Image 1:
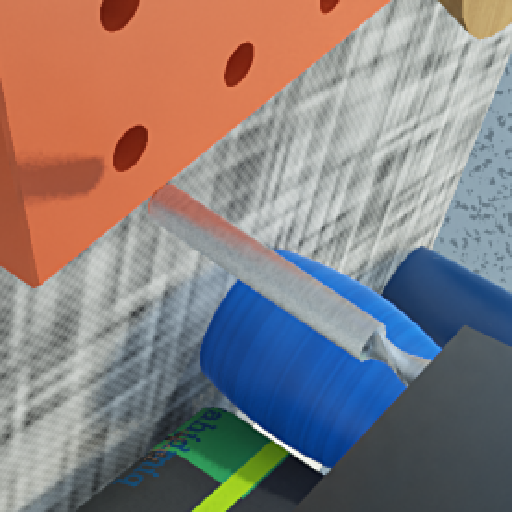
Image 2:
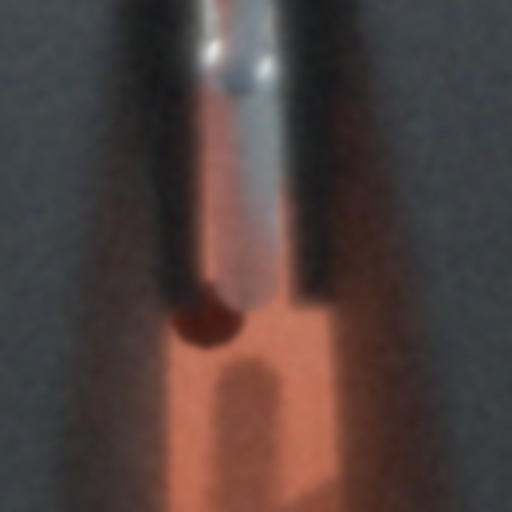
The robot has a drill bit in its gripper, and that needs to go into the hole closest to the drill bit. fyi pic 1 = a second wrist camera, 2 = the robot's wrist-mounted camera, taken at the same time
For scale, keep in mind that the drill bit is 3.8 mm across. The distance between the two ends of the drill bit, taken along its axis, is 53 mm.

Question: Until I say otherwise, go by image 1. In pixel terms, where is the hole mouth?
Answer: [130, 148]
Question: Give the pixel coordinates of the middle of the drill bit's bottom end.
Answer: [159, 200]
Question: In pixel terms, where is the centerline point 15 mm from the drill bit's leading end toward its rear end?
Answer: [293, 290]
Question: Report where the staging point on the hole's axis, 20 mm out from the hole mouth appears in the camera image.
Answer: [311, 268]
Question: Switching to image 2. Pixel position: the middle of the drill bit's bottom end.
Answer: [248, 284]
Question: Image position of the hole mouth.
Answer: [207, 314]
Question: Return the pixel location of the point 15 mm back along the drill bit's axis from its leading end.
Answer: [243, 152]
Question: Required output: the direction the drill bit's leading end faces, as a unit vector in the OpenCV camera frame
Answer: [0.03, 0.57, 0.82]
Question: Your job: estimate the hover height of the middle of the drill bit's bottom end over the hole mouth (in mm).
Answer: 5 mm
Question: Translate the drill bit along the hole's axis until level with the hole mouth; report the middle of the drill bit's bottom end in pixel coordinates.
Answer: [249, 320]
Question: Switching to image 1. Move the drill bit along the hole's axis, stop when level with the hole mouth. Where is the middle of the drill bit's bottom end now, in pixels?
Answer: [119, 173]
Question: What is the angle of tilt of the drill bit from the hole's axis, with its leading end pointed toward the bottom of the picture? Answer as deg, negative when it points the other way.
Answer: 0.0
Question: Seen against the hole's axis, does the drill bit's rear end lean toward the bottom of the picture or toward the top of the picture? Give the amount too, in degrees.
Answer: 0.0°
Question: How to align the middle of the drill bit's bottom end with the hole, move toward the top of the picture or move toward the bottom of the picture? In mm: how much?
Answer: Up, 2 mm
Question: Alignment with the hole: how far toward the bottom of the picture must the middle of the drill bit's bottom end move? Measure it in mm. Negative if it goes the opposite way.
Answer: -2
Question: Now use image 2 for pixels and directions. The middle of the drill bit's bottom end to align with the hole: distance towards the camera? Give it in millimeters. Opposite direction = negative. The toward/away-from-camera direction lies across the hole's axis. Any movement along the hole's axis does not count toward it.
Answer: -1
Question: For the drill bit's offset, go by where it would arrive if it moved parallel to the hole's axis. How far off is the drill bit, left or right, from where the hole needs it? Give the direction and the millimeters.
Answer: 2 mm right
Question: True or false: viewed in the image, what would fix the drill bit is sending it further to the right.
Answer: False
